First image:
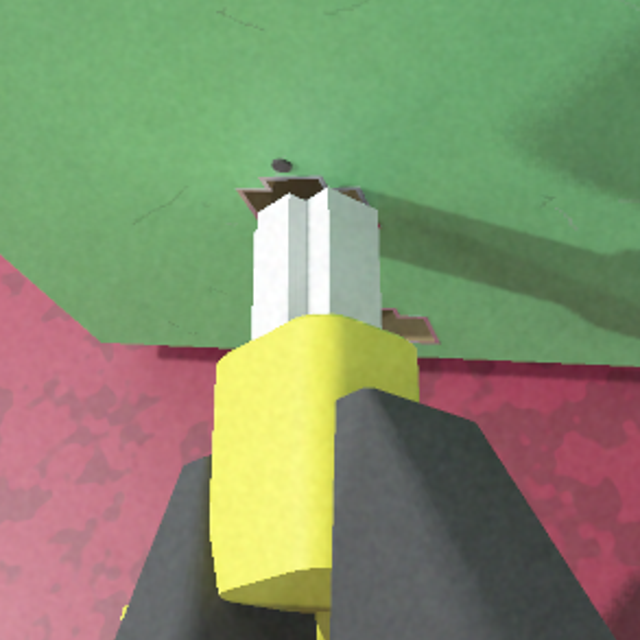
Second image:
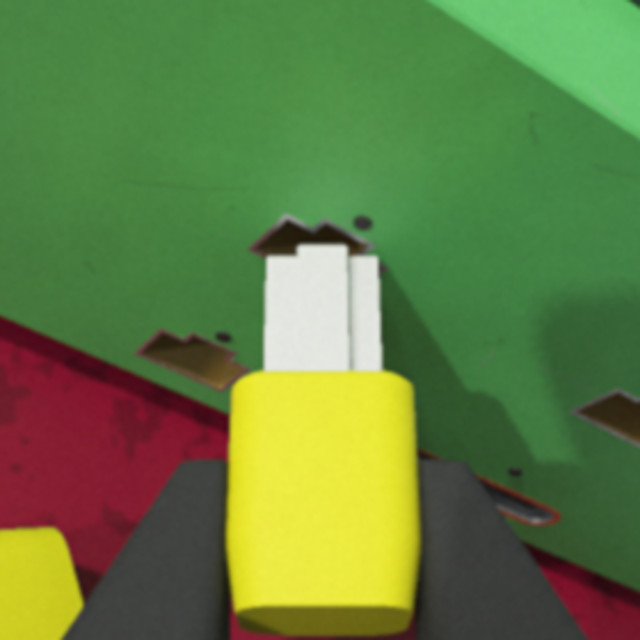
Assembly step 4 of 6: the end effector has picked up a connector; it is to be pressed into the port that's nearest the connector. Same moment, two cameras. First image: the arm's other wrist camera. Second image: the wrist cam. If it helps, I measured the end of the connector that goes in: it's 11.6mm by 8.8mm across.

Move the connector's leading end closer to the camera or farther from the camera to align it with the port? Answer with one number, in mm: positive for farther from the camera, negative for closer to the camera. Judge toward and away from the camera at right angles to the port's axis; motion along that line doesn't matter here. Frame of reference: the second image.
0
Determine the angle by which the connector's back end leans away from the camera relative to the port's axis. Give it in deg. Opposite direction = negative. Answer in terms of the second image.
4.7
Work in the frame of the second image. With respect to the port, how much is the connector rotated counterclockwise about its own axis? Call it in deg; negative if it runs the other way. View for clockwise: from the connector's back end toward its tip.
32.4
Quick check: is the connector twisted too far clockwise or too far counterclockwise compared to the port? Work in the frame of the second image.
counterclockwise
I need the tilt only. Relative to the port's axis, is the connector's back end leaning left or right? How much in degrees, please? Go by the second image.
right, 9.0 degrees
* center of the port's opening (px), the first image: (309, 208)
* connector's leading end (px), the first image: (315, 219)
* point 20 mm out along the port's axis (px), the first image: (273, 391)
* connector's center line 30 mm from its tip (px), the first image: (315, 510)
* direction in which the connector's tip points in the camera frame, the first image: [0.00, -0.87, 0.50]
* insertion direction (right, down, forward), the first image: [0.17, -0.88, 0.44]
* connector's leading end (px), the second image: (321, 271)
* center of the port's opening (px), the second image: (317, 258)
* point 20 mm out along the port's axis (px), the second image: (287, 419)
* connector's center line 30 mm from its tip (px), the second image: (323, 544)
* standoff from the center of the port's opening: 1 mm
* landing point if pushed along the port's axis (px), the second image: (323, 262)
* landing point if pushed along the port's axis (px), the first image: (317, 209)
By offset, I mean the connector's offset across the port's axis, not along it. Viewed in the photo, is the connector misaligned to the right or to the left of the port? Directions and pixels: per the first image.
Right
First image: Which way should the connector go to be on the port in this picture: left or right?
left
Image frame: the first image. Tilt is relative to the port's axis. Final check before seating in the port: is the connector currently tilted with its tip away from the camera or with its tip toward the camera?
It is tilted with its tip 3.9° away from the camera.
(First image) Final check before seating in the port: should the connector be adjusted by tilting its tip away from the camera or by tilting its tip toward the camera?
It should be adjusted by tilting its tip 3.9° toward the camera.
